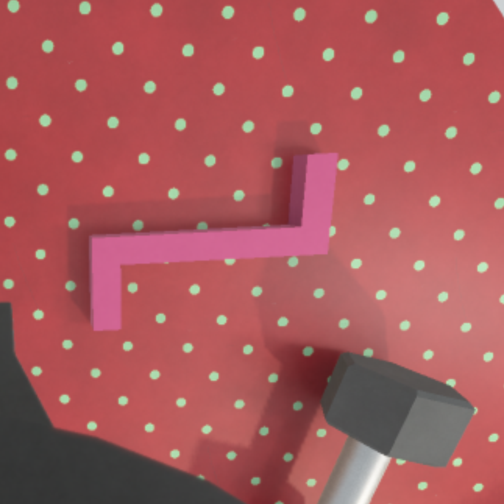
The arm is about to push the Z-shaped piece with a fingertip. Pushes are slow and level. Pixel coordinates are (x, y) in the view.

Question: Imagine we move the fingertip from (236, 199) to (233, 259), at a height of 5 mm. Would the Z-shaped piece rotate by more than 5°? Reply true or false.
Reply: true
